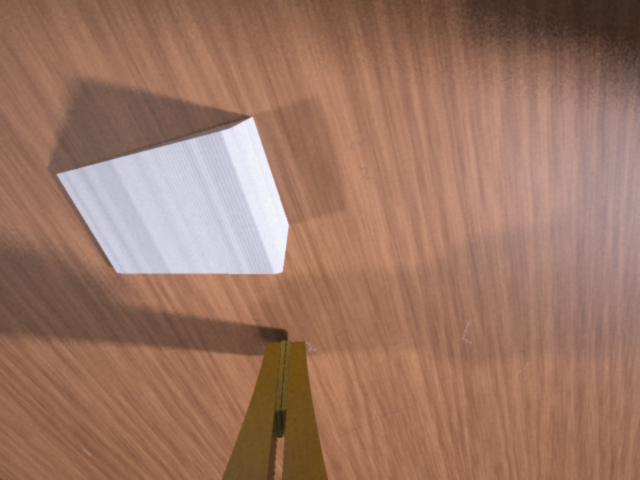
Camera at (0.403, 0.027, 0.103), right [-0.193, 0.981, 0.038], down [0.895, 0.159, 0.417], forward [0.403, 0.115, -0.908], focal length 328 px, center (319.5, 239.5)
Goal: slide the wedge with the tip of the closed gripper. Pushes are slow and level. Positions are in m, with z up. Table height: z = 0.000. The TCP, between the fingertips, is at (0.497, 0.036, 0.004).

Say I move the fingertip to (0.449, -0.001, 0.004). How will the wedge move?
It slides, and turns clockwise by about 15° (seen from above).

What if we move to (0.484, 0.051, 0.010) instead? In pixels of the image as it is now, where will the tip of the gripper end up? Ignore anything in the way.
(331, 343)
